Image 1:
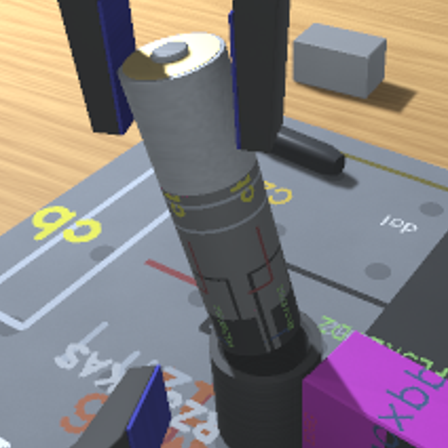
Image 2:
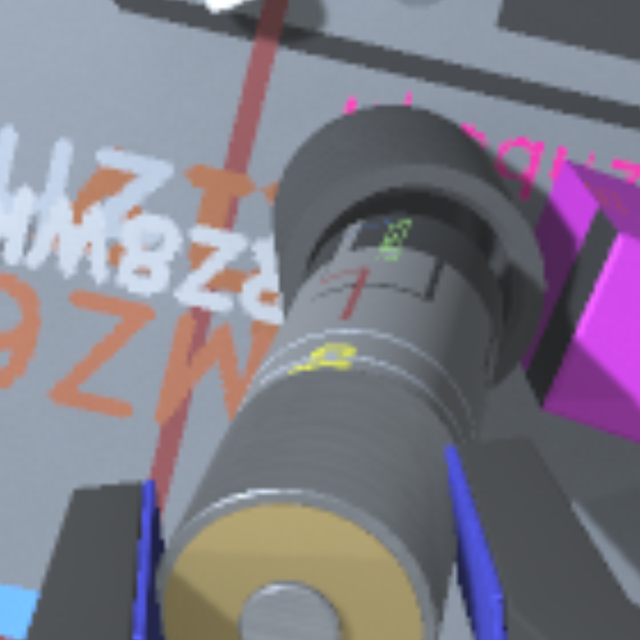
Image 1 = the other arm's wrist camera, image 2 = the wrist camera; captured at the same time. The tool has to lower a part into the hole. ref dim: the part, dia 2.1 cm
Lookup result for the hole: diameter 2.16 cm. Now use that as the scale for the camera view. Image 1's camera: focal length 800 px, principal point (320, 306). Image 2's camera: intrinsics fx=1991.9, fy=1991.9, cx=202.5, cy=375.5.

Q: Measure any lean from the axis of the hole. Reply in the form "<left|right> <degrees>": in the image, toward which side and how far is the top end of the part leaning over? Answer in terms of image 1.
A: left 11.5
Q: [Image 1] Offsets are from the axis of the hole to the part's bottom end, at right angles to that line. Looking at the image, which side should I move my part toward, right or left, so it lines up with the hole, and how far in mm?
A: Right, 1.6 mm
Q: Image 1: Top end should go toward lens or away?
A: toward
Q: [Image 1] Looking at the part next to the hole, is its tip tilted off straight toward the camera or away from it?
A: Its tip is tilted off toward the camera.
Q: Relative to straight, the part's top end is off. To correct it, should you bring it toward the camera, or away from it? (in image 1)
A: toward
